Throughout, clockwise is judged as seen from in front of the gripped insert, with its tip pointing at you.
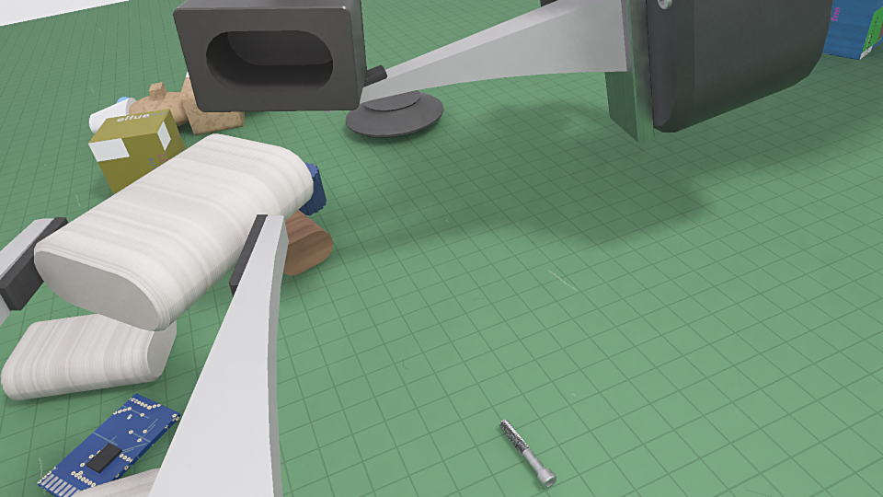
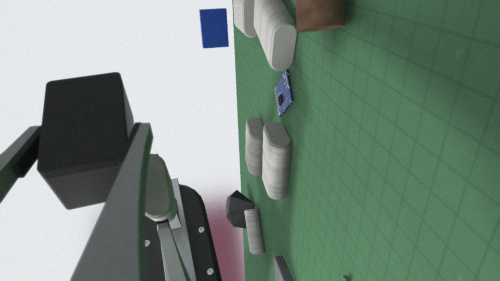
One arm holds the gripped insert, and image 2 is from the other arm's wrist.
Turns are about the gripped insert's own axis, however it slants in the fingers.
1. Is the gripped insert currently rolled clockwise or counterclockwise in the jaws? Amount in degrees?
0.0°
